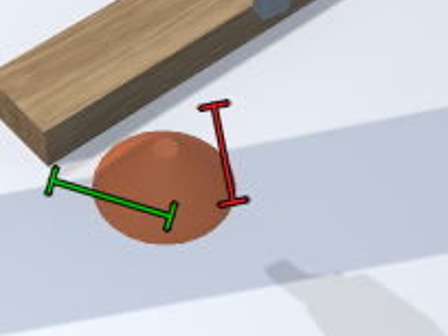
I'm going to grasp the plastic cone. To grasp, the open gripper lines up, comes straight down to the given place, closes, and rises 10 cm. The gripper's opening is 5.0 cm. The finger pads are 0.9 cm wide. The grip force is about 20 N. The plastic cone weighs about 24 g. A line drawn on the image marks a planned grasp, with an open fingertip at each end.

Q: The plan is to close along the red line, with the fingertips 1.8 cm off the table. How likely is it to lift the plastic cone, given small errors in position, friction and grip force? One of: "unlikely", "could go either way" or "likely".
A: unlikely
